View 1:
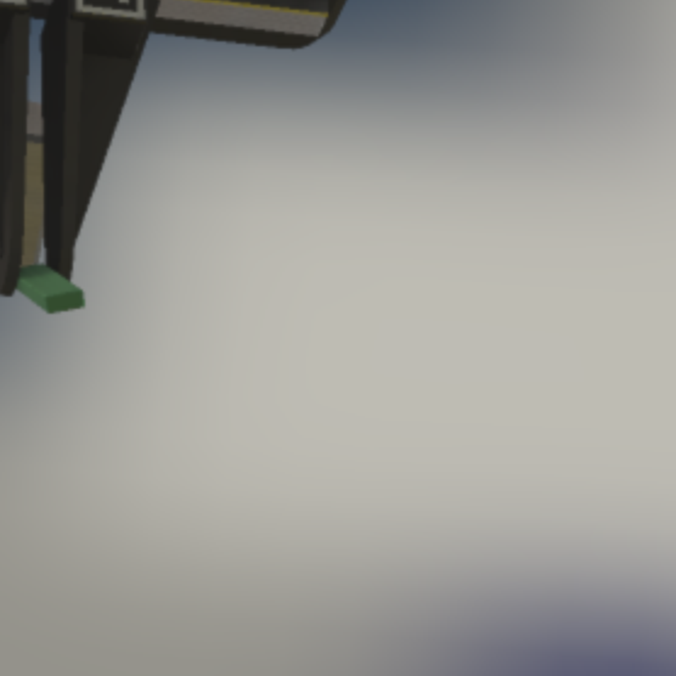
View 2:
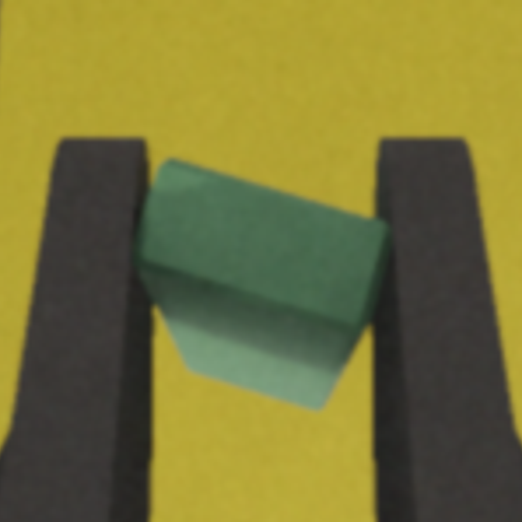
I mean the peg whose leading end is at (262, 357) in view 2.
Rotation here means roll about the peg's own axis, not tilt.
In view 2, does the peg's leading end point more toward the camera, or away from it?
away
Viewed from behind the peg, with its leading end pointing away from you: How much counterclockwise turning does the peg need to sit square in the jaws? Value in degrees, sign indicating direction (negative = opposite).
17
